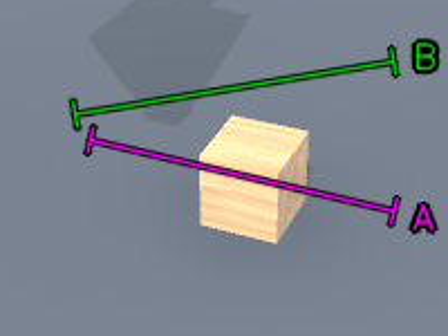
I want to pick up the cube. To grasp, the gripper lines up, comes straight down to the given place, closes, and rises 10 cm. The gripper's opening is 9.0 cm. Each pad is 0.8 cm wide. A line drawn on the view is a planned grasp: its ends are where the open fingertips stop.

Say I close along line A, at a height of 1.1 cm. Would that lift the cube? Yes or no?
Yes
